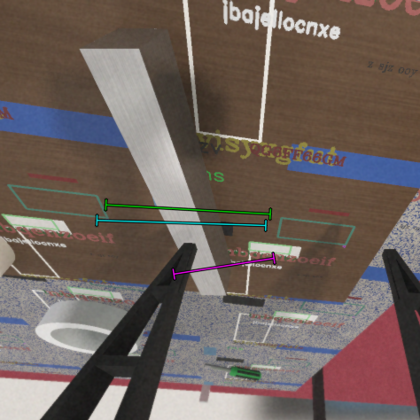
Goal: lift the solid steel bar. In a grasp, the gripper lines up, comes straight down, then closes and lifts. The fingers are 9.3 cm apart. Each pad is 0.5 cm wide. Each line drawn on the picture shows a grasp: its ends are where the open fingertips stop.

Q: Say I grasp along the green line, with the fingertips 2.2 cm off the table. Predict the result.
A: It's held firmly, and lifts cleanly.
